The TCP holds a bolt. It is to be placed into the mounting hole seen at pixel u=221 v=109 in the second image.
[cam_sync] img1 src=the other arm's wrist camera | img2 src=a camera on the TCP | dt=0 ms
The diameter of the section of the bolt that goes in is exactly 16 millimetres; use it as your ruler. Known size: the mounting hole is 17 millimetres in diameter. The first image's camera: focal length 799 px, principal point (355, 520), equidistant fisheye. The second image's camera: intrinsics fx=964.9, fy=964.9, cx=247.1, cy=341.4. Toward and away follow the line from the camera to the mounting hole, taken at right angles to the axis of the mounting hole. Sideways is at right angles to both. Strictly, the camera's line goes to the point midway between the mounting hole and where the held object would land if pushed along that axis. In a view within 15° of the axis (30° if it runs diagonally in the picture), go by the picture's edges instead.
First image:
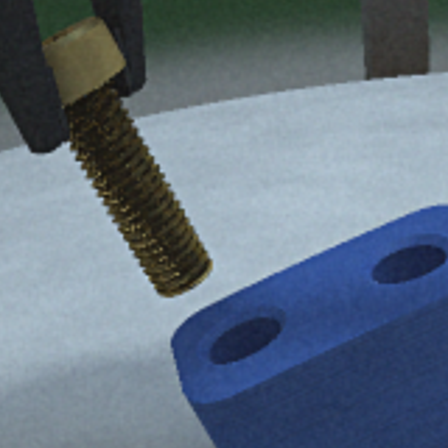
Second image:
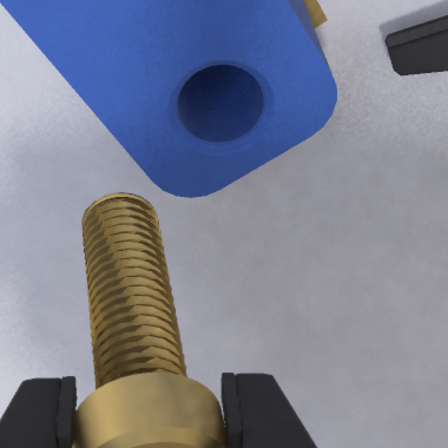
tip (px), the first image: (185, 278)
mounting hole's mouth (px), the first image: (241, 333)
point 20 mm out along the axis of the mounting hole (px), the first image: (202, 257)
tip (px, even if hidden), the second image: (120, 222)
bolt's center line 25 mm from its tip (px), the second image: (131, 304)
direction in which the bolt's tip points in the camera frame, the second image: [-0.17, -0.70, 0.69]
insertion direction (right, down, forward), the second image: [-0.13, -0.69, 0.71]
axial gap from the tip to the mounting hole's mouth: 5.0 mm
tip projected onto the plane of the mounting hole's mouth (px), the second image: (119, 207)
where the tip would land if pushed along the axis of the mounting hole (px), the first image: (194, 295)
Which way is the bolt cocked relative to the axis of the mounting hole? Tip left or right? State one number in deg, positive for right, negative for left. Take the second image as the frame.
-2
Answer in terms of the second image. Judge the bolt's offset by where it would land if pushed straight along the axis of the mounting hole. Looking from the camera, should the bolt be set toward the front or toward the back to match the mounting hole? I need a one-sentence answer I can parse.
It should be set toward the front.
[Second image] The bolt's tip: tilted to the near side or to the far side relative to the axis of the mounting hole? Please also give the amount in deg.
near side, 1°
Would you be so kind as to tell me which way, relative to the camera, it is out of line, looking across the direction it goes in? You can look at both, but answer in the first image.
Away from the camera
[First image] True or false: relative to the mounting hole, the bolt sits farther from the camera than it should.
True
